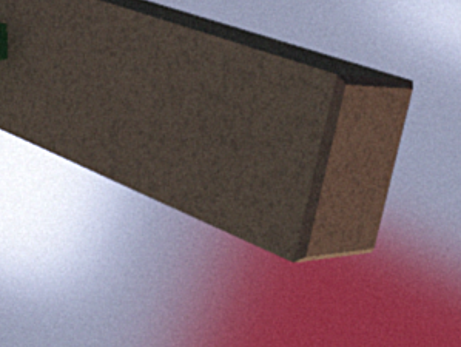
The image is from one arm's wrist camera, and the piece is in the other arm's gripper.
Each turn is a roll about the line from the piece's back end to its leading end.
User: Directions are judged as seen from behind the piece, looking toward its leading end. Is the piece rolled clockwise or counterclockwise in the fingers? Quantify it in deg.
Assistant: Clockwise, 7°
